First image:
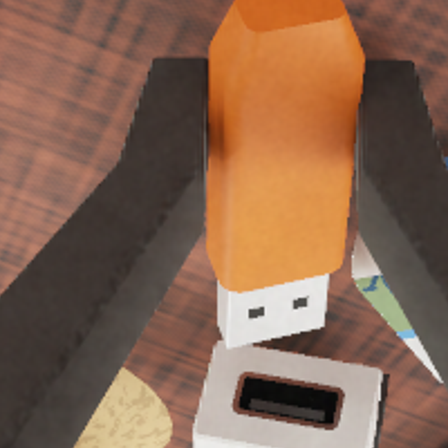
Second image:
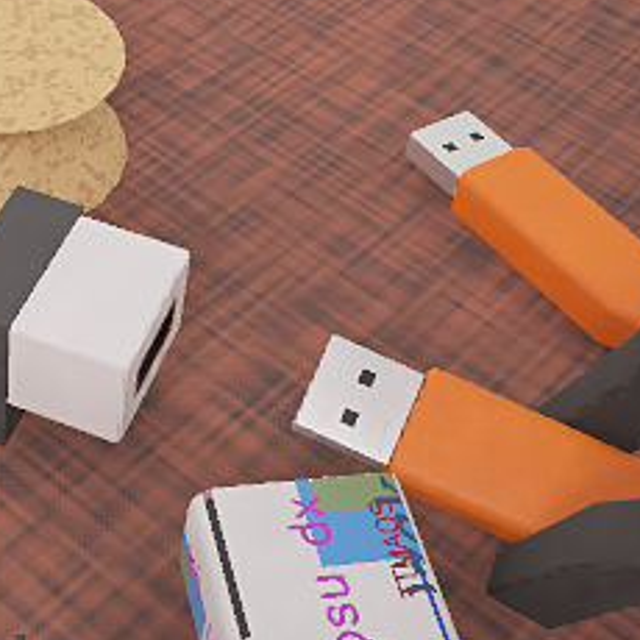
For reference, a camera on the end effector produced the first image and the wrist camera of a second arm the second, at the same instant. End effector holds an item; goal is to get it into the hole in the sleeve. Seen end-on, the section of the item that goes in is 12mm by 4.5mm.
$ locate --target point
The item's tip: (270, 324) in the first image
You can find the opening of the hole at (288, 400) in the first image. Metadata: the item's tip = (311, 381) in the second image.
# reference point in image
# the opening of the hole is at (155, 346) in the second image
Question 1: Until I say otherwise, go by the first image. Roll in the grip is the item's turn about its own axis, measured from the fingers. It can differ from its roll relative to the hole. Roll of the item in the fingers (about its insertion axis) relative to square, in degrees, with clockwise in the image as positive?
-19°
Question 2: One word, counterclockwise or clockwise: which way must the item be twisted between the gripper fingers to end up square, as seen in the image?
clockwise
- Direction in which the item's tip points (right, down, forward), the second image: [-0.90, -0.41, 0.17]
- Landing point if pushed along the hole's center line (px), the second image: (162, 329)
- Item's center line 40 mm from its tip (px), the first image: (286, 72)
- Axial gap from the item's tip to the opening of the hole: 19.4 mm
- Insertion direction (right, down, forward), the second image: [-0.92, -0.31, 0.26]
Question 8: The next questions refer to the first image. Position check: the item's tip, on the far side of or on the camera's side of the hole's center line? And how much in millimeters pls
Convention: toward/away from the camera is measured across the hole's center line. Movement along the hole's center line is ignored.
Camera's side, 0.6 mm
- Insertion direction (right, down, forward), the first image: [0.00, 0.59, 0.81]
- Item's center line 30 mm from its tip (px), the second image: (548, 488)
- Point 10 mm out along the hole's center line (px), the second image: (231, 373)
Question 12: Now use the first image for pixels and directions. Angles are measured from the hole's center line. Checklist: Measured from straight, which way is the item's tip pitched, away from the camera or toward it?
The tip is pitched 7° toward the camera.
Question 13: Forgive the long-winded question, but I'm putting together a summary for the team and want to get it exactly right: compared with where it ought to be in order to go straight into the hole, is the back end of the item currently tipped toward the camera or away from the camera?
Away
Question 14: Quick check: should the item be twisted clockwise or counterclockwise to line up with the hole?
clockwise
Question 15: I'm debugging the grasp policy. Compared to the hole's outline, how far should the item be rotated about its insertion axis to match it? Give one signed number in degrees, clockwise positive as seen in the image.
29°
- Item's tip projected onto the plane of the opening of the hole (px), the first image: (270, 404)
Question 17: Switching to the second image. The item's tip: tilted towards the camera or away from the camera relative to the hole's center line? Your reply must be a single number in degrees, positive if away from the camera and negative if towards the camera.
-5
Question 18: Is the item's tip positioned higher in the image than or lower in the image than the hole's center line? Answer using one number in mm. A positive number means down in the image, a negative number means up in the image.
-2.3
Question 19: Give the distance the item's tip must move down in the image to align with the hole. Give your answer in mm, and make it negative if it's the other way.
+2.3
